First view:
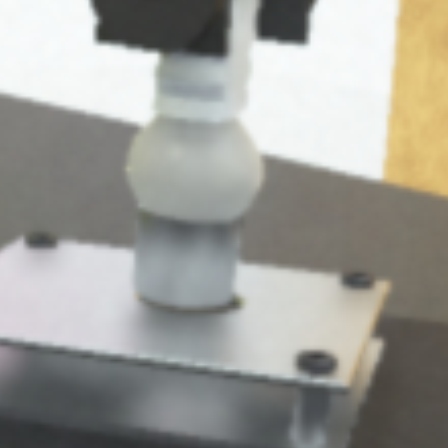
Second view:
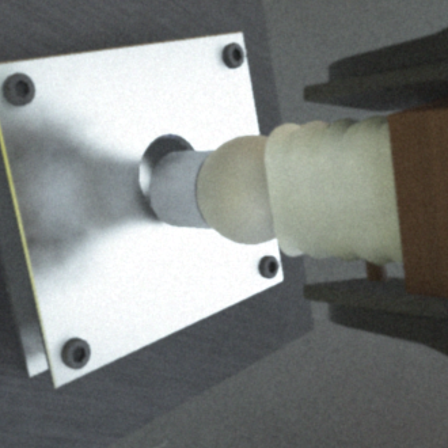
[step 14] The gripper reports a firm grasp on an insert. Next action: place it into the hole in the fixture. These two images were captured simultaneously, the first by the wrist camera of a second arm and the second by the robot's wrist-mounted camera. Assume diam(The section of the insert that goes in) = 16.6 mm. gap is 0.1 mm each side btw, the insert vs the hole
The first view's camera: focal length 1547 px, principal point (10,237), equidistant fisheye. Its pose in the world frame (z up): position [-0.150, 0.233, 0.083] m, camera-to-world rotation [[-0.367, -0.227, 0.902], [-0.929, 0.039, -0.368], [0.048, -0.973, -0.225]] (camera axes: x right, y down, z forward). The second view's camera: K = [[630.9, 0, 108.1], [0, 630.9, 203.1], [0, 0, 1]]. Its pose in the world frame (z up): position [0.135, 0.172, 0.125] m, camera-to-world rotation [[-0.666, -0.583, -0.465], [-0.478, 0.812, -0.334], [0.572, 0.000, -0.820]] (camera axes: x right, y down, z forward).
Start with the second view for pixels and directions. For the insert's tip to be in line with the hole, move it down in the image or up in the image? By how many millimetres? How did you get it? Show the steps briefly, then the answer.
Tip at (176,189), hole at (171,174)
Gap along the axis ≈ 1.7 mm
Pushed straight in, it lands at (171,189)
Its miss has a component of 14.8 px down in the image
Scale that way ≈ 4.51 px/mm
Offset = 14.8 / 4.51 = 3.3 mm
Answer: Up, 3.3 mm
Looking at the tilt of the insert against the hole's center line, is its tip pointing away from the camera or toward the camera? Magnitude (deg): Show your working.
If it were straight, the insert would be seen about 41° from end-on
It's seen about 43° from end-on
Its tail end leans 43 - 41 = 2° away from the camera, so its tip points toward the camera
Answer: Toward, 2 degrees
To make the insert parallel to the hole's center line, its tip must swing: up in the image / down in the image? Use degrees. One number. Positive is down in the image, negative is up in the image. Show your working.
Tip at (176,189)
50 mm back along its center line: (396,190)
If it were straight, that would be at (389,183)
The difference has a component of 7.4 px down in the image
At about 6.43 px/mm, that's 7.4 / 6.43 = 1.2 mm
Its tail end leans asin(1.2 / 50) = 1° that way, so its tip points up in the image
Answer: 1
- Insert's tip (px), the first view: (182,292)
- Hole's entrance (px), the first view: (190,298)
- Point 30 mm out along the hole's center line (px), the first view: (204,117)
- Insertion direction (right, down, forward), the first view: [-0.05, 0.97, 0.22]
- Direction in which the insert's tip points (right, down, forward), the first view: [-0.07, 0.96, 0.26]
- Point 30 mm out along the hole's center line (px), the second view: (279,168)
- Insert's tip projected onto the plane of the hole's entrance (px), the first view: (181,302)
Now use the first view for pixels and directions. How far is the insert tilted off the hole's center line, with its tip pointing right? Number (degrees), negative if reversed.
-1
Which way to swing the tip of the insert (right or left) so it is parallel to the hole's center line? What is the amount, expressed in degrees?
Right, 1 degree
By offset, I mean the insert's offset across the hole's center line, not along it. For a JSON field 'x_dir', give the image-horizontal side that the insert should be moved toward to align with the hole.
right
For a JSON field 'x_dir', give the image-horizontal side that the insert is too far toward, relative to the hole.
left
